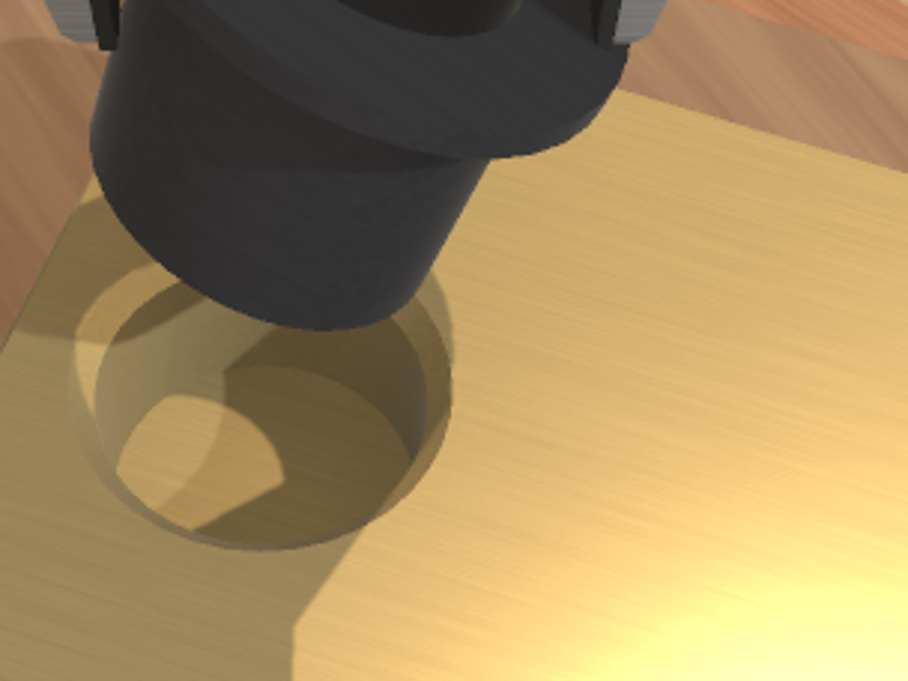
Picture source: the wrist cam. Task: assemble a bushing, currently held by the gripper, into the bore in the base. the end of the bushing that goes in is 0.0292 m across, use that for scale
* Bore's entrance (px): [261, 384]
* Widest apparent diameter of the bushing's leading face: 371 px
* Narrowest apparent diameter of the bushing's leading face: 233 px
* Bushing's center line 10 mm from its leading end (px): [309, 83]
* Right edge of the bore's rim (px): [429, 381]
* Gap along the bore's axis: 13.2 mm
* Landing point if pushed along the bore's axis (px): [270, 302]
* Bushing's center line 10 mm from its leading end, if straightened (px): [264, 85]

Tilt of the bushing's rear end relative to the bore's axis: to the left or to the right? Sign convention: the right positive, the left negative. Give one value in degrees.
20.3

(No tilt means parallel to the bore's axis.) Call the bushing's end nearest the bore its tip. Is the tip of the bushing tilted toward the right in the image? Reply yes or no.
no

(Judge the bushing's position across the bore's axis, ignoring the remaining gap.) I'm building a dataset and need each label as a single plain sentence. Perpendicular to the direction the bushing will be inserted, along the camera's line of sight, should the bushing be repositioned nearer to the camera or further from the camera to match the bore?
It should be repositioned nearer to the camera.

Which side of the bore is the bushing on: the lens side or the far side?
the far side

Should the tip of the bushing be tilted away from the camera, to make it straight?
Yes

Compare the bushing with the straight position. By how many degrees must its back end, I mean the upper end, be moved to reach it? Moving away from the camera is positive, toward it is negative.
-5.3°
